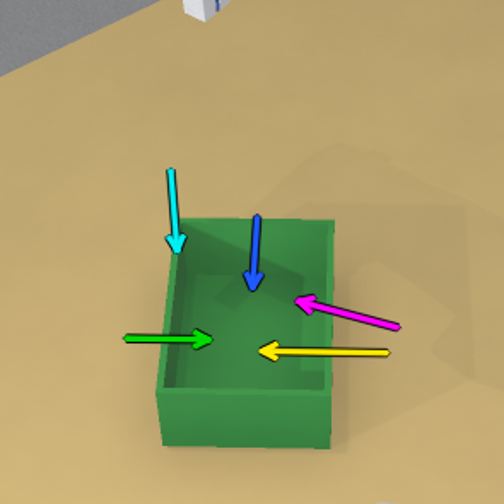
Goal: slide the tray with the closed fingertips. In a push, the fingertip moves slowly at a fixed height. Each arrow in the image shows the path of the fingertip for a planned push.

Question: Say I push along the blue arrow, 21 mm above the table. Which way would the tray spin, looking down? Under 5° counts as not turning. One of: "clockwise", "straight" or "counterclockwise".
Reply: straight
